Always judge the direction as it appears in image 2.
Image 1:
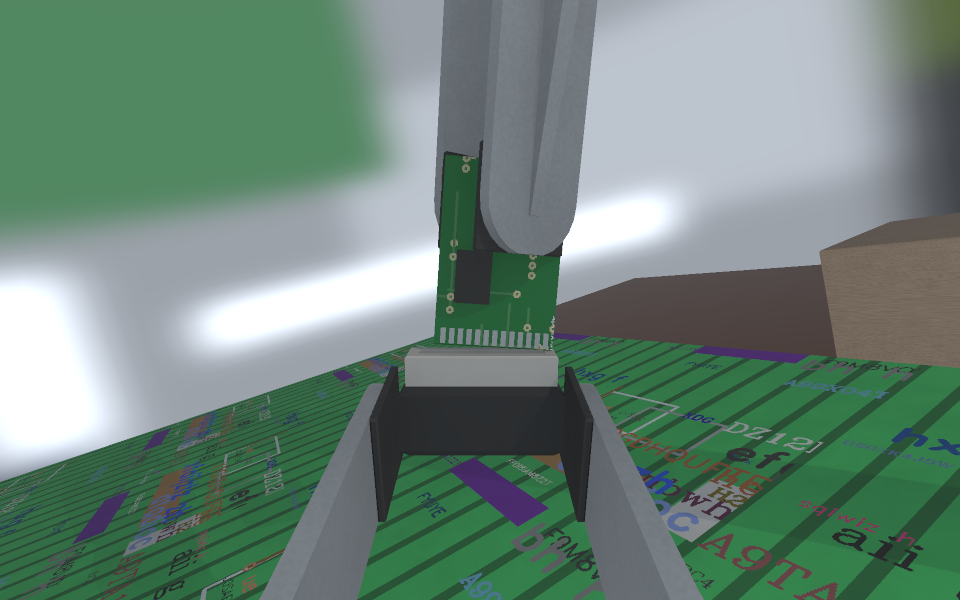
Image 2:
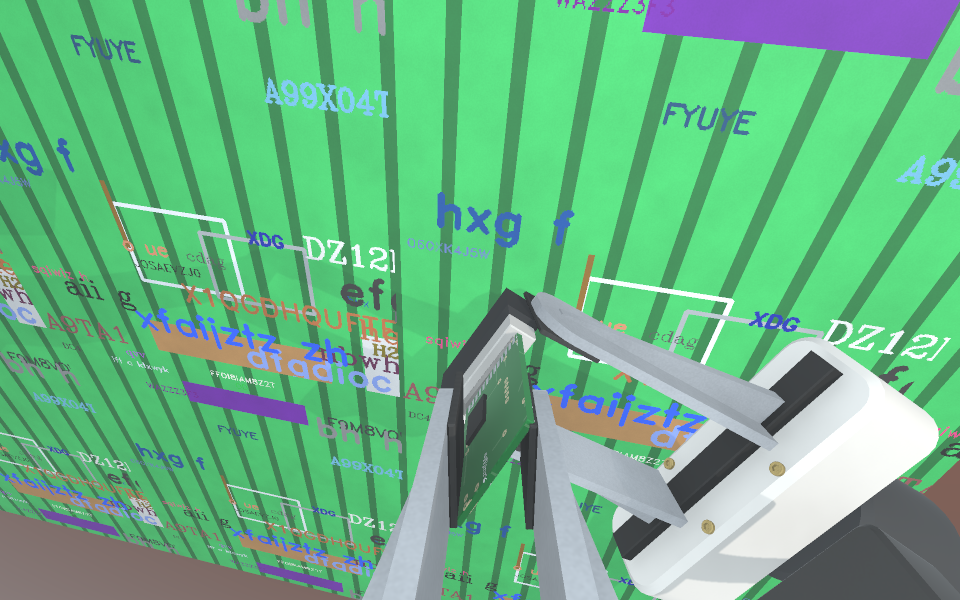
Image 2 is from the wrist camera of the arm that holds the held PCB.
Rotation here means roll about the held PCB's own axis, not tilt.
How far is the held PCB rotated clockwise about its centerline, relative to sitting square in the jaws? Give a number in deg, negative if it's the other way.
30

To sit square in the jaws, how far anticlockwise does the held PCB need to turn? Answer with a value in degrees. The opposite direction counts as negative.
30
